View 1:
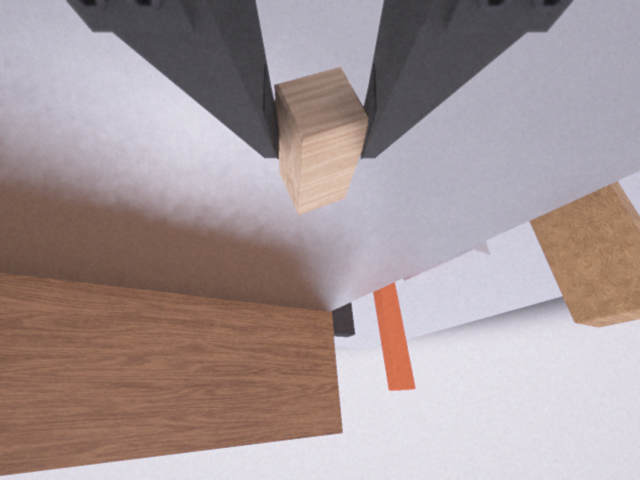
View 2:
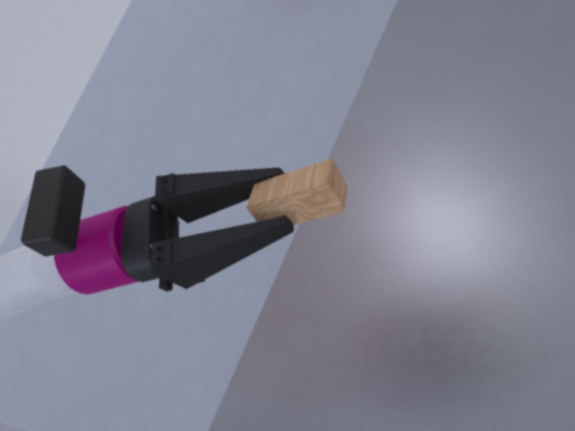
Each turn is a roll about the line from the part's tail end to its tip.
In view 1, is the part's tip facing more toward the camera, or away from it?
Away

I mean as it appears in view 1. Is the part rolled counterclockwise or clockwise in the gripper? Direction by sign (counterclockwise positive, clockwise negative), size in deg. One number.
23
